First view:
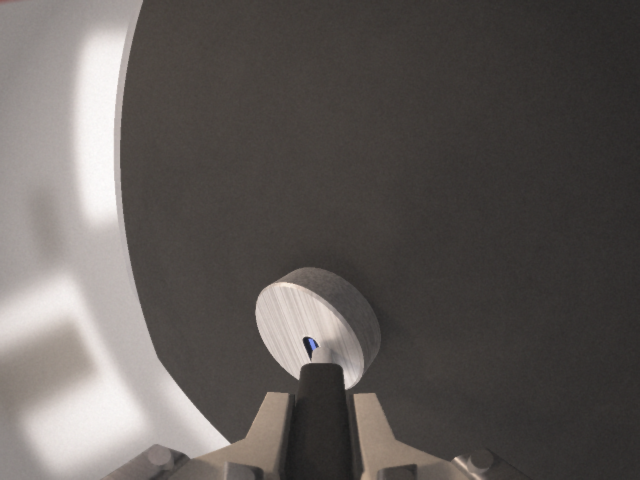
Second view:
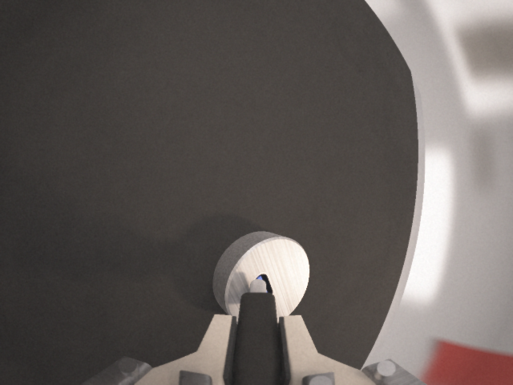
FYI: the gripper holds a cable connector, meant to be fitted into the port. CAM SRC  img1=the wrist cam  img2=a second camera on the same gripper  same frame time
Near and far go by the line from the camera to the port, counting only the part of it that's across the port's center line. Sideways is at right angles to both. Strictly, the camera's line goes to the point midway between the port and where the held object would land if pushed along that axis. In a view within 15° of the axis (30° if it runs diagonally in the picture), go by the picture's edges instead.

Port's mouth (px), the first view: (314, 353)
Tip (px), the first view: (321, 363)
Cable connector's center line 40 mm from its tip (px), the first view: (320, 466)
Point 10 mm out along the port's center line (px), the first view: (296, 370)
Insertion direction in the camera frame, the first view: [0.56, -0.29, 0.78]
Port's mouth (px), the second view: (264, 287)
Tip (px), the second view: (258, 292)
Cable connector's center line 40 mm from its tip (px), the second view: (256, 375)
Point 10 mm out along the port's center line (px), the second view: (278, 296)
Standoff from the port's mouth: 2 mm
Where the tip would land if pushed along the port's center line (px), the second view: (254, 290)
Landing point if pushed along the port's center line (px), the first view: (325, 359)
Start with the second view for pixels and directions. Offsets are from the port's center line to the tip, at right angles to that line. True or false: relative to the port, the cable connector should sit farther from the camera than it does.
True
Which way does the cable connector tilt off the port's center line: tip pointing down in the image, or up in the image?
Up
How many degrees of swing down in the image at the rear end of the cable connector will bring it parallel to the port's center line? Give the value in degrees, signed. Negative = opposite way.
-29.6
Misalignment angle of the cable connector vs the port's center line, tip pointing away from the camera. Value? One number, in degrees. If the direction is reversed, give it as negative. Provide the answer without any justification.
18.3
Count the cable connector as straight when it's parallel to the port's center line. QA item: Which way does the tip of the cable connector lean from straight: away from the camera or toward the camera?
The tip leans 18.3° away from the camera.
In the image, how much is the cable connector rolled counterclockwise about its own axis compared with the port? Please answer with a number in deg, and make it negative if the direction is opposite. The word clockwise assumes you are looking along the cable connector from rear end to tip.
-18.7
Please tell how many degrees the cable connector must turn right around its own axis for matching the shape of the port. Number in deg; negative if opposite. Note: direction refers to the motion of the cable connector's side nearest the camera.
-18.7
